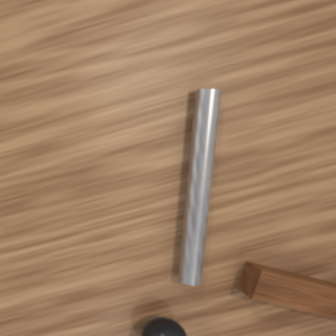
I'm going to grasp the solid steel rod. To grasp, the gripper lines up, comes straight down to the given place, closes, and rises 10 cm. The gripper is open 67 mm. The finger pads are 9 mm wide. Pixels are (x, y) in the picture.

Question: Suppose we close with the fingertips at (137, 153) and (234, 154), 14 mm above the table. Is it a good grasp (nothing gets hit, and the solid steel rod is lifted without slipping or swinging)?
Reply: No
